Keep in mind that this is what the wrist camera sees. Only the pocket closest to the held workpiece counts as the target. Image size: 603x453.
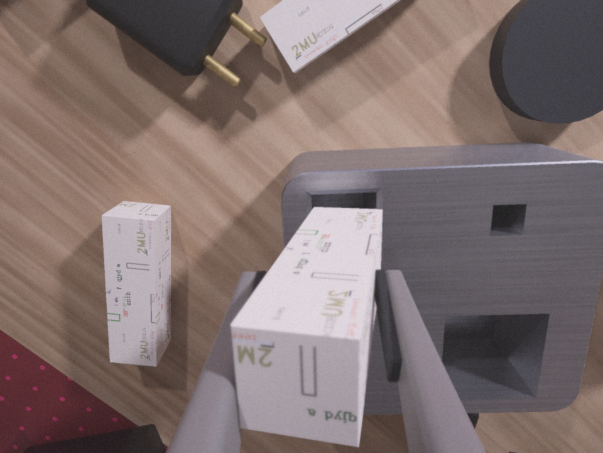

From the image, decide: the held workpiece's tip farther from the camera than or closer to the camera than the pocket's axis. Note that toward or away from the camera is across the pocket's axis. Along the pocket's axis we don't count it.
farther
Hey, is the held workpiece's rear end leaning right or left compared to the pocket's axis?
left
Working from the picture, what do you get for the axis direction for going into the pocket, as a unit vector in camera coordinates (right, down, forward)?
[0.03, -0.32, 0.95]
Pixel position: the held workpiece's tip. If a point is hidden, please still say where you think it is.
(347, 240)
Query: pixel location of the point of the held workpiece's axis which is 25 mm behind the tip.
(336, 270)
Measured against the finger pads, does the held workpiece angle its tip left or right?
right
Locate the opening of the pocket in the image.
(344, 226)
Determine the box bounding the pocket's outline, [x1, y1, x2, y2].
[311, 193, 377, 256]
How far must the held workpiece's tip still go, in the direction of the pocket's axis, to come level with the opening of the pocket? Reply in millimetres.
12.3 mm
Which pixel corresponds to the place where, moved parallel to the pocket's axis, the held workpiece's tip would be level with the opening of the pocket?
(344, 228)
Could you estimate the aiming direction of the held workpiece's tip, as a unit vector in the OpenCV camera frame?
[0.23, -0.31, 0.92]
